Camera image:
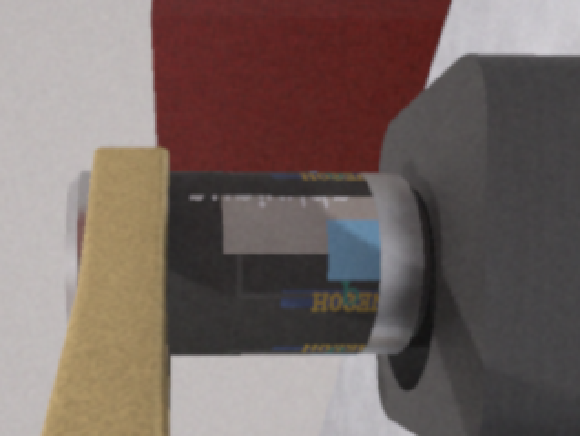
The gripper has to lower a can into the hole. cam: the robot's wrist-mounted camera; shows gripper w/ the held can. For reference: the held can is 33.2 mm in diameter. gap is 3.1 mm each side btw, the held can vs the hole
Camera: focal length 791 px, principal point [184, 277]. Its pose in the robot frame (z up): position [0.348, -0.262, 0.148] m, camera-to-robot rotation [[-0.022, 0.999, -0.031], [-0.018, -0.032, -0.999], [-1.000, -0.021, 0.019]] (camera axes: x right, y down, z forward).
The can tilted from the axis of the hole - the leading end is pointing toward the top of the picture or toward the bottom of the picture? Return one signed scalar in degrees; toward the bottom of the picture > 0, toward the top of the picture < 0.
-1
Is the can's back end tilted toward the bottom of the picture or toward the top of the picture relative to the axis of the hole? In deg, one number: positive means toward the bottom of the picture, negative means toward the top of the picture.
1
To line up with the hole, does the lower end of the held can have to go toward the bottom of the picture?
Yes
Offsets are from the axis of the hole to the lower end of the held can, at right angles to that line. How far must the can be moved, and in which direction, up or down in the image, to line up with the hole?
4.8 mm down
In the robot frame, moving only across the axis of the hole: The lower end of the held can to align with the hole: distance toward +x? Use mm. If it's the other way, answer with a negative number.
4.5
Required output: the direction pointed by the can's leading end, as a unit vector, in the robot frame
[-0.02, -0.08, -1.00]
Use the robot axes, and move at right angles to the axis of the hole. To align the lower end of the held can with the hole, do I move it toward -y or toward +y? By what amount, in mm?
-y, 8.1 mm
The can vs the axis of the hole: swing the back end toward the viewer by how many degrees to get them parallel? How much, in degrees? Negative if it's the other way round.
-5
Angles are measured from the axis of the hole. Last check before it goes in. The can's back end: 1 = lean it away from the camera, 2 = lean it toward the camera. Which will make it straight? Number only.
1
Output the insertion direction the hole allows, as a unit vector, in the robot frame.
[0.00, 0.00, -1.00]
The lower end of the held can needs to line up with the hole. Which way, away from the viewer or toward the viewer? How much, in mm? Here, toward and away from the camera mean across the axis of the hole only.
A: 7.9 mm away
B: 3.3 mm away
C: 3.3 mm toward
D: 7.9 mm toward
A
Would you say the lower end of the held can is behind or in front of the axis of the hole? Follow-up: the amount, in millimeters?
In front, 7.9 mm
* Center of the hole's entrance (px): [406, 289]
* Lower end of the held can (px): [401, 264]
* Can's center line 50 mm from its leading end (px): [130, 263]
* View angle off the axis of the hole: 75 degrees
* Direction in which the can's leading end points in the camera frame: [1.00, 0.00, 0.07]
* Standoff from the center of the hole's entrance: 3.0 mm
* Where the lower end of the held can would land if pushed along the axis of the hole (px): [417, 264]
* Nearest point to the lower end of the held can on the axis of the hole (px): [390, 289]
